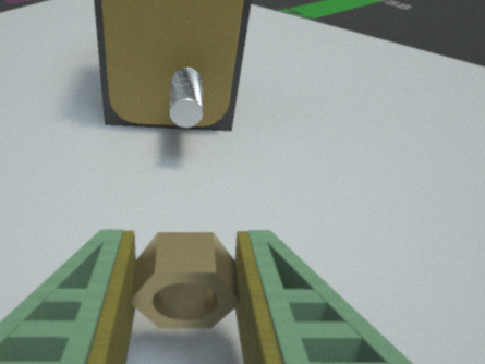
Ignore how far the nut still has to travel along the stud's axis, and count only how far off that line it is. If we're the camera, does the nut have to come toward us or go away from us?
away from us
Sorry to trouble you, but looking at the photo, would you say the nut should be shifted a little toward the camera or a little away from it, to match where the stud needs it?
away
